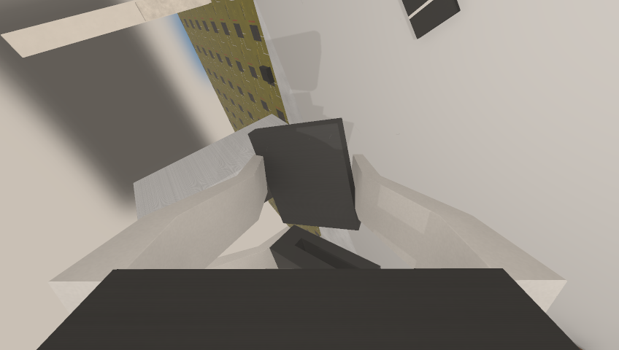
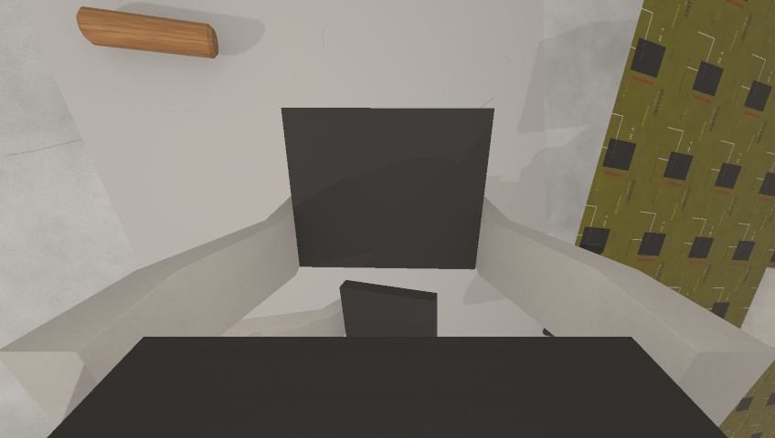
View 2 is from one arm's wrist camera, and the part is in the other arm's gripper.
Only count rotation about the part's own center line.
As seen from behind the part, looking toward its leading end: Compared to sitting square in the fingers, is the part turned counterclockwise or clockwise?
Clockwise
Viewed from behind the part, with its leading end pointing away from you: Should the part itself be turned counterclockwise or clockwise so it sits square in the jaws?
Counterclockwise
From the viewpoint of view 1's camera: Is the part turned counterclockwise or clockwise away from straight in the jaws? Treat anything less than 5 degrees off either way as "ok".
Clockwise
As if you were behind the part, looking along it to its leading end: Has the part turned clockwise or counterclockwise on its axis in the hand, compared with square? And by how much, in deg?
Clockwise, 23 degrees
